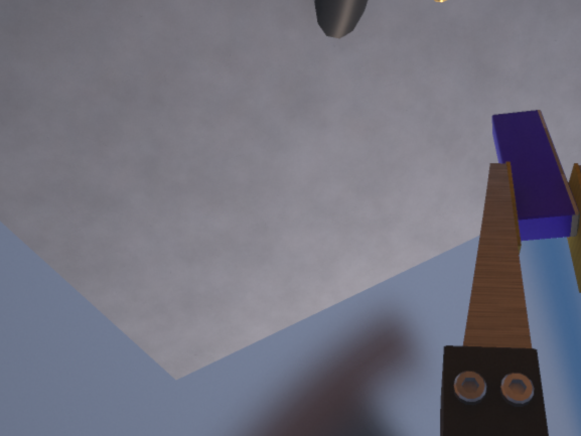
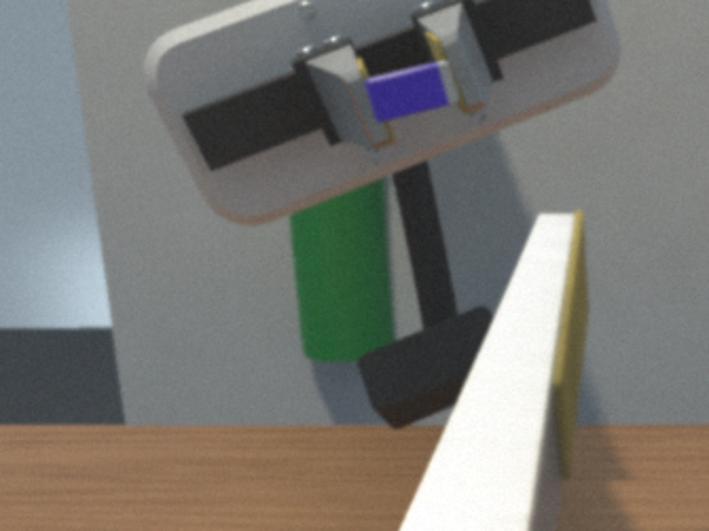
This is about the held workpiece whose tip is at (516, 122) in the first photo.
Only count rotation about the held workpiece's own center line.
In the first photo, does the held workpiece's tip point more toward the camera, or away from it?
Away

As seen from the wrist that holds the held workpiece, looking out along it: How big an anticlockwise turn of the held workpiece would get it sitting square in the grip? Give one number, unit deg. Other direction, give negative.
-7

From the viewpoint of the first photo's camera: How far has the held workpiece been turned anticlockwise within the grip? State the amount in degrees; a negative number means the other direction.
+7
